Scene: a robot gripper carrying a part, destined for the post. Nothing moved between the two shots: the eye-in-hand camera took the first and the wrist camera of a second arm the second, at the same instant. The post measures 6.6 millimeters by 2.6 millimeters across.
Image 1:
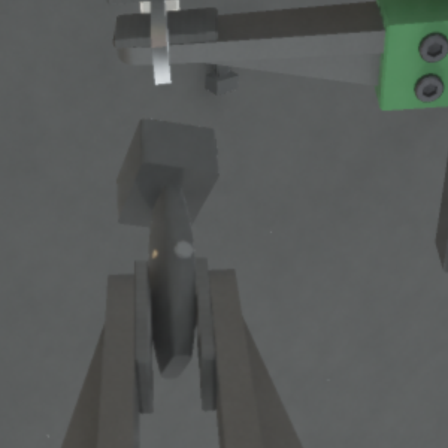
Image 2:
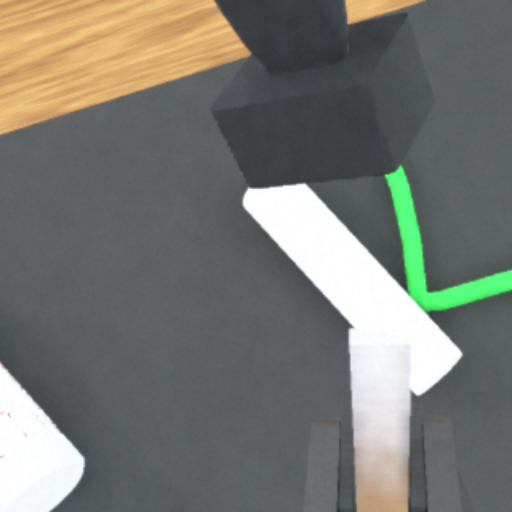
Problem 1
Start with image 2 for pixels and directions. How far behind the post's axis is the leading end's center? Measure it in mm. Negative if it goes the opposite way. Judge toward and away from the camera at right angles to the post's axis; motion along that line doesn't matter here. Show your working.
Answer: Image 2: leading end at (342, 146), post at (380, 336)
Image 1: leading end at (164, 154), post at (161, 65)
Let g be the gap along the axis, d the offset away from image 2's camera, and s the offset to the right in image 2
s ≈ -3.2 mm
In image 2 it looks 17.0 mm out along the axis: 0.77 g + 0.63 d + 0.01 s = 17.0
In image 1 it looks -0.2 mm across the axis (right is positive): -1.0 d - 0.08 s = -0.2
Solving: g = 21.7 mm, d = 0.5 mm
Answer: 0.5
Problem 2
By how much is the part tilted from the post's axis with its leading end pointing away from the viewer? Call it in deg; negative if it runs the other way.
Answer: -1
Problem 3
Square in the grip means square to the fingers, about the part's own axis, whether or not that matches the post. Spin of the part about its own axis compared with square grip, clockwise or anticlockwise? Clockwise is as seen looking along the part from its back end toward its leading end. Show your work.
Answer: Across its leading end, its midline runs from (271, 156) to (419, 135)
Square in the fingers, that would run from (265, 170) to (424, 120)
So it's rolled about 18° clockwise
Answer: clockwise
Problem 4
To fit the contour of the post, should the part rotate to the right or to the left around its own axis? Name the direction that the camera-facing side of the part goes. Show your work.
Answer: Across its leading end, its midline runs from (271, 156) to (419, 135)
Matched to the post, that would run from (264, 173) to (423, 118)
So it's rolled about 21° to the left
Answer: right
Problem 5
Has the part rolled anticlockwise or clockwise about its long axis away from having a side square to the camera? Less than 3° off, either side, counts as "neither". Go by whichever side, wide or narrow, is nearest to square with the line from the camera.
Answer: clockwise
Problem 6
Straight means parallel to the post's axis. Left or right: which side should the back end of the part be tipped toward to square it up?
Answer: Right
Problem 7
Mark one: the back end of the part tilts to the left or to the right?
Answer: left
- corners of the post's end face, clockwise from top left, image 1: (151, 47), (167, 46), (170, 82), (155, 84)
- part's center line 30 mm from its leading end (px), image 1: (174, 332)
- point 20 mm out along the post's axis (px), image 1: (164, 130)
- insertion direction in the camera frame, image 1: [-0.01, -0.70, 0.72]
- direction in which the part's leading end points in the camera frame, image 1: [-0.04, -0.89, 0.45]
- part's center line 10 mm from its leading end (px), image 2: (299, 40)
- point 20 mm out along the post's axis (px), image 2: (378, 165)
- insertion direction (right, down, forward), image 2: [0.02, 0.67, 0.74]
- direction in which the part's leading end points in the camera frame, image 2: [0.34, 0.64, 0.69]
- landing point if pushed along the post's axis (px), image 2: (350, 334)
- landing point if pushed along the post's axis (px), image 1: (161, 83)
